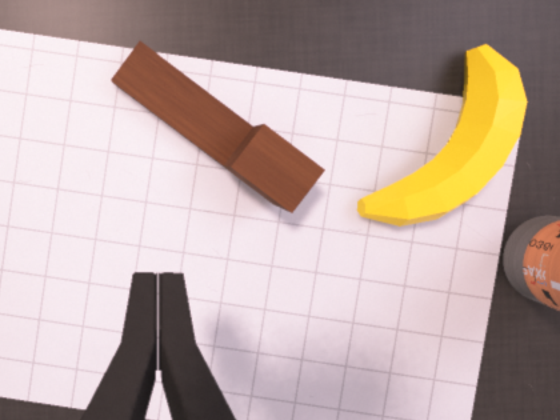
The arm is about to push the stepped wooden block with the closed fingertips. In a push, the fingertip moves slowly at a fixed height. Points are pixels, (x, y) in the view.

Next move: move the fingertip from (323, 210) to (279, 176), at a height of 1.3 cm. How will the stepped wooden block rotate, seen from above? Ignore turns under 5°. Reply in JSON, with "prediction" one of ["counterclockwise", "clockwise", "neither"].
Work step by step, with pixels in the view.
In the view, it goes mostly left.
The center of mass is at (234, 142).
The push's line passes through the center of mass.
Pushing left, through the center of mass, slides it with almost no turn.
Answer: {"prediction": "neither"}
